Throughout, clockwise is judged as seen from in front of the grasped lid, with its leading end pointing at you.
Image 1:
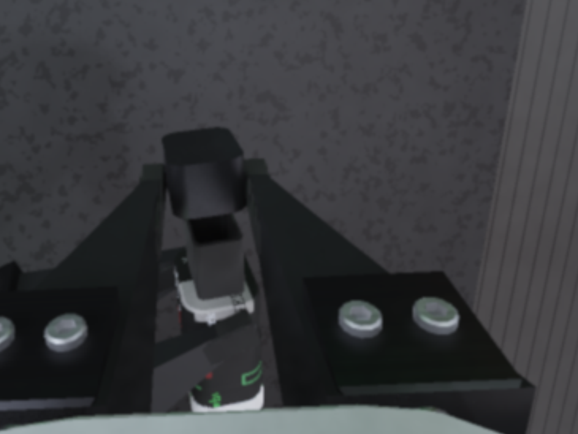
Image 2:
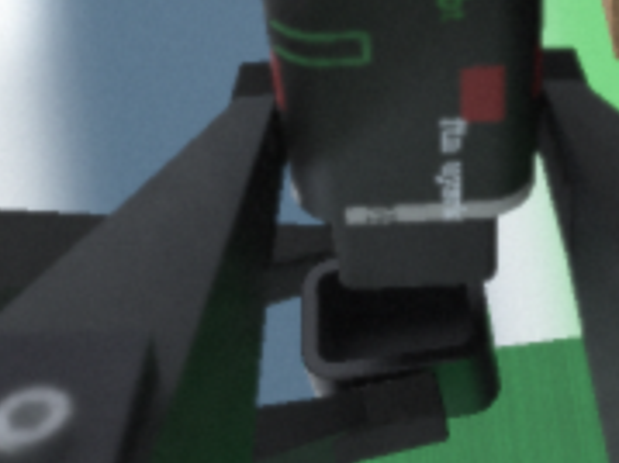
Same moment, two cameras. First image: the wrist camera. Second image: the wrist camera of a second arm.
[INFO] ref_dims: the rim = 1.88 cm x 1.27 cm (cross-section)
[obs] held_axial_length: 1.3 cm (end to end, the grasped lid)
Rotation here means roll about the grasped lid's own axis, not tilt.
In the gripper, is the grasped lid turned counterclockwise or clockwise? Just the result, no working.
Clockwise

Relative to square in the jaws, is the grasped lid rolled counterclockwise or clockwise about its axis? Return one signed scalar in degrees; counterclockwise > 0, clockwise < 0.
-7
